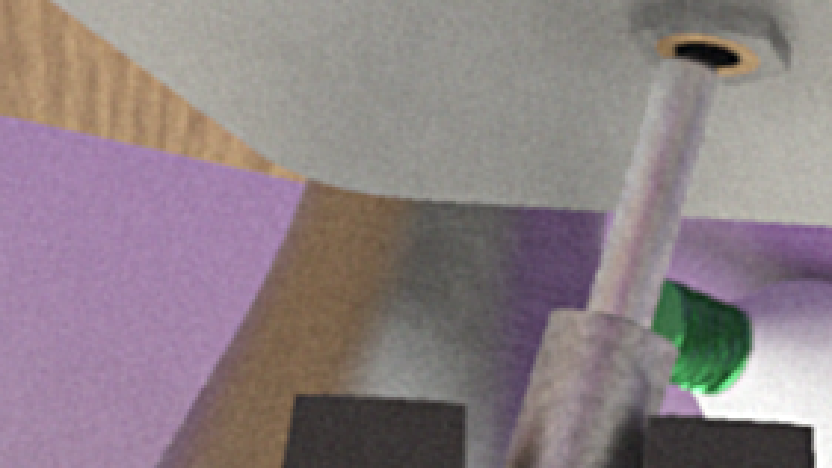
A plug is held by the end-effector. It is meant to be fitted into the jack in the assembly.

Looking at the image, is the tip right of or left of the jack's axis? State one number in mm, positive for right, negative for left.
-0.8

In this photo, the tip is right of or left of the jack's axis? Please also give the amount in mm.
left, 0.8 mm

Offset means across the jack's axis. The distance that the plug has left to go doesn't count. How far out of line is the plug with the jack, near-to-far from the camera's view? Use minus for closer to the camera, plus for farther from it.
+1.3 mm

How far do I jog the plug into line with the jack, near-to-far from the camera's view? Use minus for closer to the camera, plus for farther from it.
-1.3 mm

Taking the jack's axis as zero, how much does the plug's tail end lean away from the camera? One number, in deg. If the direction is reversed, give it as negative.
1

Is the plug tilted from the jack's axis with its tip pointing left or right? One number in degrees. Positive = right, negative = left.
7

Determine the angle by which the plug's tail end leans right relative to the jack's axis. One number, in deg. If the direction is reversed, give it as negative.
-7

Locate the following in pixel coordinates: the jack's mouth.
[707, 54]

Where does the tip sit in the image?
[693, 64]

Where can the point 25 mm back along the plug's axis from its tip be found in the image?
[581, 442]

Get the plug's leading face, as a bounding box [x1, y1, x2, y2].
[672, 54, 714, 73]

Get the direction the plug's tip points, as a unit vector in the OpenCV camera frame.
[0.26, -0.93, 0.25]

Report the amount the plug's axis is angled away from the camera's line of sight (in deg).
70 degrees

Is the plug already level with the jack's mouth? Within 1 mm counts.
yes
